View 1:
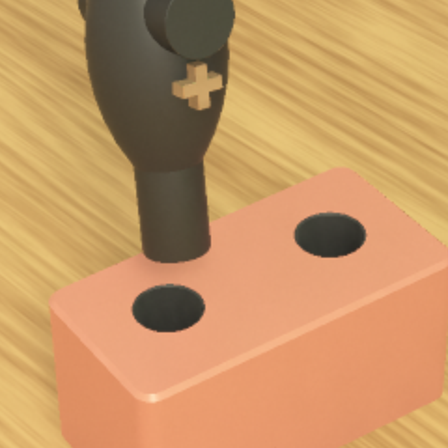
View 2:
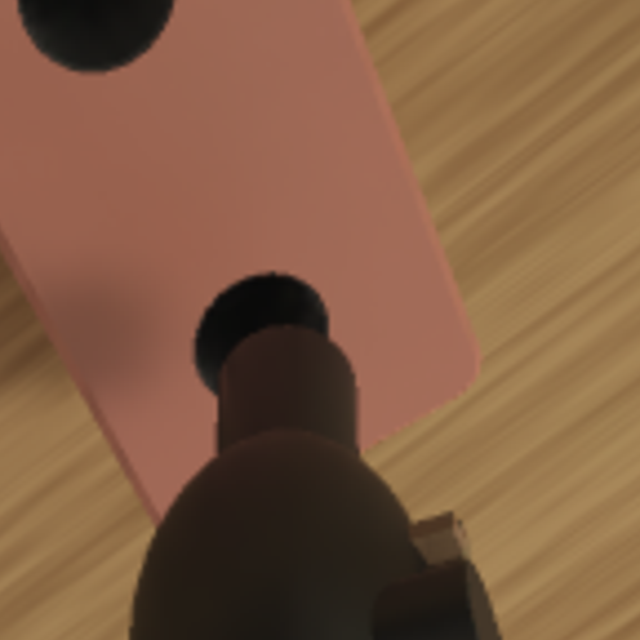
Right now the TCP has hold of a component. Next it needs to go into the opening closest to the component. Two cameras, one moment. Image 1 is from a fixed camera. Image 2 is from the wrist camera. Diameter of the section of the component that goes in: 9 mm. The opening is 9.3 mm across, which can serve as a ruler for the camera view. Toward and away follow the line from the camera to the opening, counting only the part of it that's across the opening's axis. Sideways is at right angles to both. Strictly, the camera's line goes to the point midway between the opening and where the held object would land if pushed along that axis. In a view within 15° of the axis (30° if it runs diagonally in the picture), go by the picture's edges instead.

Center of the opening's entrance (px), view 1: (168, 308)
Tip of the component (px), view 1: (177, 250)
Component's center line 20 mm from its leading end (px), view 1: (162, 105)
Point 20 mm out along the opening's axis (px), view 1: (163, 190)
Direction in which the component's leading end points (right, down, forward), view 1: [0.14, 0.90, 0.42]
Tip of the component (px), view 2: (287, 386)
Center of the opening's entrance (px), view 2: (261, 341)
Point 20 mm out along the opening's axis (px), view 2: (359, 496)
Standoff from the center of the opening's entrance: 9 mm
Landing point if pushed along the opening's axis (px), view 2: (246, 321)
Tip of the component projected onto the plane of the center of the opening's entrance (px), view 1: (179, 301)
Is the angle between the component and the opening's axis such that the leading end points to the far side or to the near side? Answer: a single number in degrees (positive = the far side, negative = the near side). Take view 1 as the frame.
-18.2
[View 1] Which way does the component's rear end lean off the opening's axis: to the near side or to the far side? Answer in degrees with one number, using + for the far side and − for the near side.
18.2
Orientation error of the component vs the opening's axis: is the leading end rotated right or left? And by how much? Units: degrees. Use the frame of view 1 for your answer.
3.1° right
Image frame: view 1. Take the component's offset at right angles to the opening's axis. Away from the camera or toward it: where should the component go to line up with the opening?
Toward it
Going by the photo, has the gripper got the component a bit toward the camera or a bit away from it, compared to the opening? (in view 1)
A bit away from the camera, 1 mm.
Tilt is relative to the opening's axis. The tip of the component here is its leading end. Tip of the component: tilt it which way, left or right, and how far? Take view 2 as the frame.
16.3° to the left
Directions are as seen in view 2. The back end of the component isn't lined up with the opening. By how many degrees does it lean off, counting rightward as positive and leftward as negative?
-16.3°
